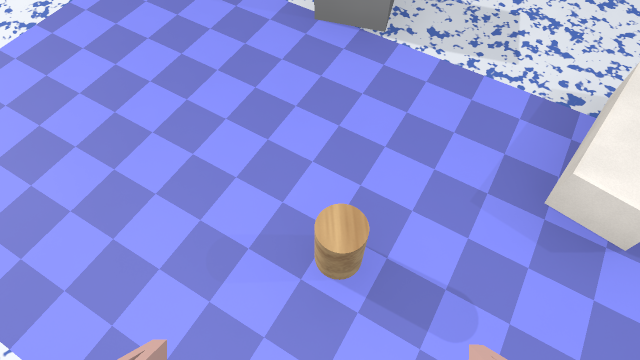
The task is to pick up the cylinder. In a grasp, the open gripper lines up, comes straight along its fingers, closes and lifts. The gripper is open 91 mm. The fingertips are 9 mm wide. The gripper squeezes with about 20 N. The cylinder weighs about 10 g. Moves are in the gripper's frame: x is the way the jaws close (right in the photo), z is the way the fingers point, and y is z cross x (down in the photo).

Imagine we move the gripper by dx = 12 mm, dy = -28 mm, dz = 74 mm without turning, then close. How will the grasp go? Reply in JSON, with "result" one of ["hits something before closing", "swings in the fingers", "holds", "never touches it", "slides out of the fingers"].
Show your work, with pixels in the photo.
Open fingertips: [249, 225] and [440, 228]
Their height above the table: 25 mm
Way in: clear.
The fingers overlap it by 15 mm from their tips.
Width at the pads: 24 mm
Once gripped, the pads press on it head-on.
Weight: about 10 g
Center of mass: [340, 243]
The pads can hold that.
Answer: {"result": "holds"}

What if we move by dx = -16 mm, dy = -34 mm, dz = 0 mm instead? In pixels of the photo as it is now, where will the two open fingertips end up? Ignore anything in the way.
[113, 240] and [418, 245]

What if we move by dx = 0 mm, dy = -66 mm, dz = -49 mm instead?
[60, 118] and [582, 126]
